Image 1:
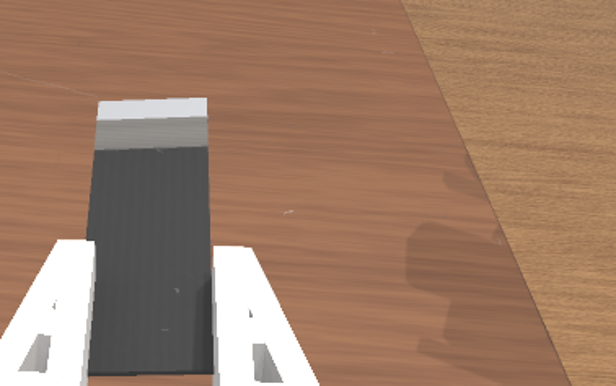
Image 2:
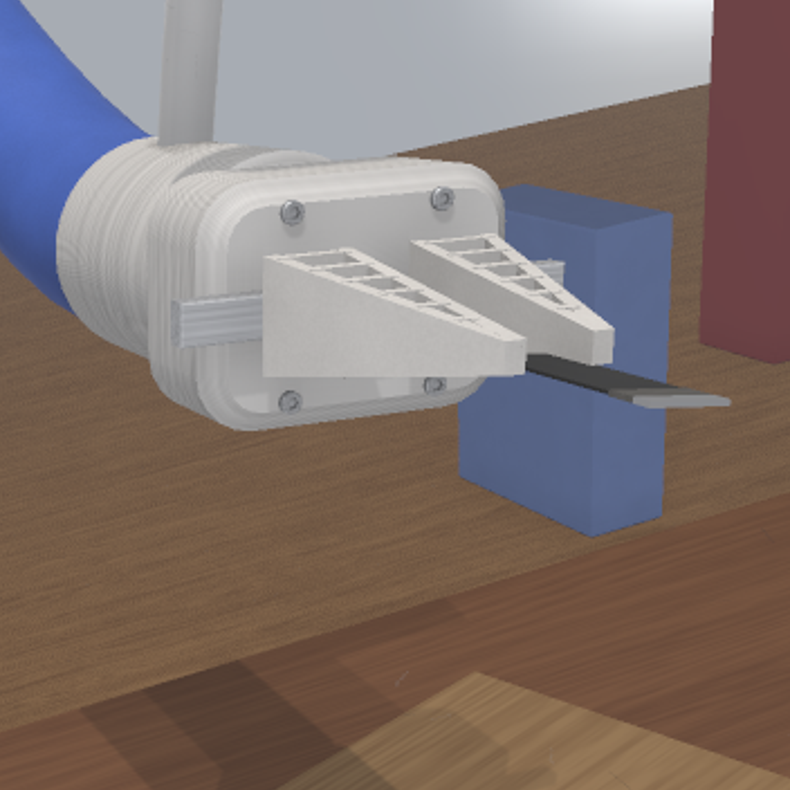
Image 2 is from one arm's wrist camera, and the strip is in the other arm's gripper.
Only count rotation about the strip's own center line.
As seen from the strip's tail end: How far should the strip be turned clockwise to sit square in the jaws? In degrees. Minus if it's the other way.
5

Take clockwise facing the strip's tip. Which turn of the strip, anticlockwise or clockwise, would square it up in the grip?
Anticlockwise

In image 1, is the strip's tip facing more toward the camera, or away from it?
Away
